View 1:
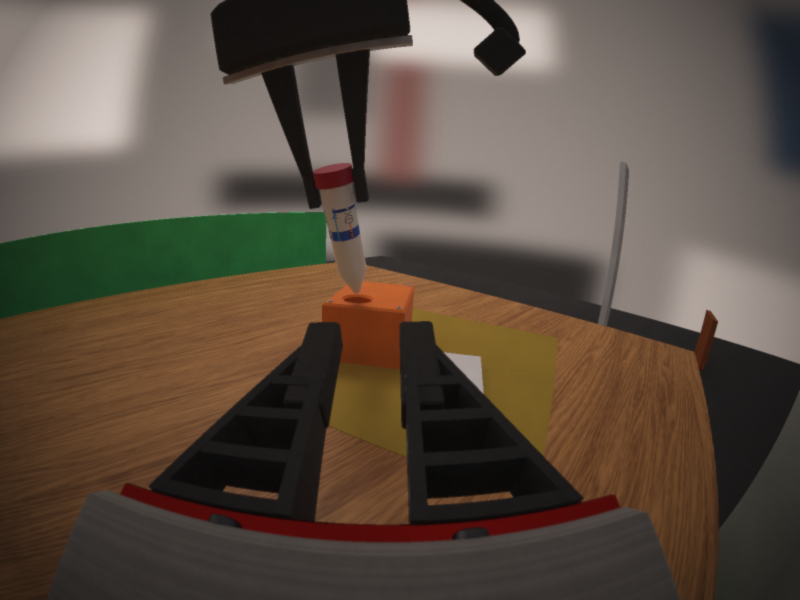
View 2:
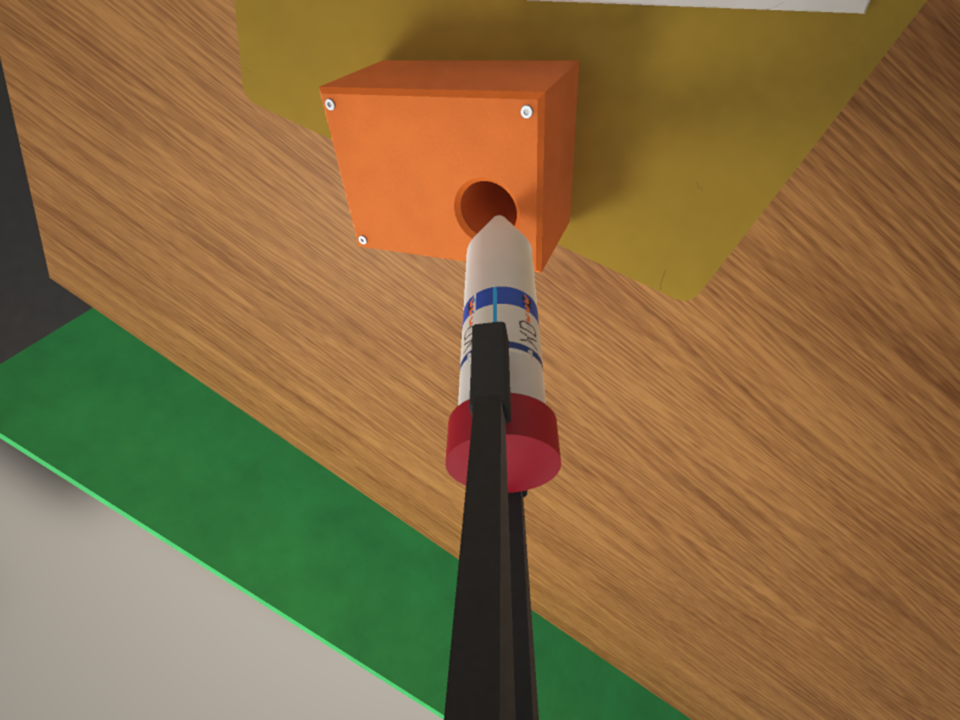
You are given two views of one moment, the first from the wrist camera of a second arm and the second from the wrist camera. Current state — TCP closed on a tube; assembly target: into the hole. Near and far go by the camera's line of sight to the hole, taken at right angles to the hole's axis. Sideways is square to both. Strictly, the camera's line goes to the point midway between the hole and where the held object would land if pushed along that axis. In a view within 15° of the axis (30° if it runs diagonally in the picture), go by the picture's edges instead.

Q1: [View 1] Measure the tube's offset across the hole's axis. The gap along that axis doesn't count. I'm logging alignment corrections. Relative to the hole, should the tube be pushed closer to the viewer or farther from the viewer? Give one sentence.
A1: It should be pushed farther from the viewer.
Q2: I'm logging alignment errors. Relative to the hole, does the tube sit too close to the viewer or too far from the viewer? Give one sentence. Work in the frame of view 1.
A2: It sits too close to the viewer.
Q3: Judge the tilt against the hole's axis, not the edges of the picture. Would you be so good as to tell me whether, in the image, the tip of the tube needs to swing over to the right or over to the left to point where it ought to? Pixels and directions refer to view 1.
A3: It needs to swing 12° over to the left.
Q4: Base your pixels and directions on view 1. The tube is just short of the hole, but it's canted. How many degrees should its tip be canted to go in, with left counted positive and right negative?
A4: +12°
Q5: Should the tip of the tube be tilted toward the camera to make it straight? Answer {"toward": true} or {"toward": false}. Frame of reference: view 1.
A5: {"toward": true}
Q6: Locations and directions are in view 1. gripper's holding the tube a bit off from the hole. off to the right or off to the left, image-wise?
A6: to the left
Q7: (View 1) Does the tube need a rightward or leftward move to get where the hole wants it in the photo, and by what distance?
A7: Rightward, 1.0 mm
